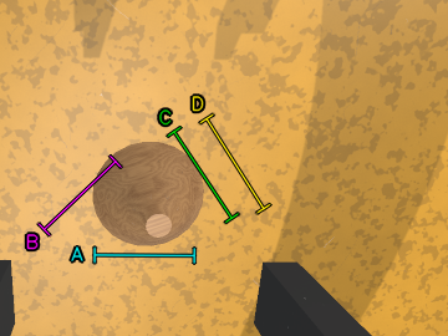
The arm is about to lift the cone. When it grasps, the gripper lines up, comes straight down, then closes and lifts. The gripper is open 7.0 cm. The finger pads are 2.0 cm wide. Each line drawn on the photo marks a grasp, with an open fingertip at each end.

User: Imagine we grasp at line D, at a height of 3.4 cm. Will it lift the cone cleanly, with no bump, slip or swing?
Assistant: No
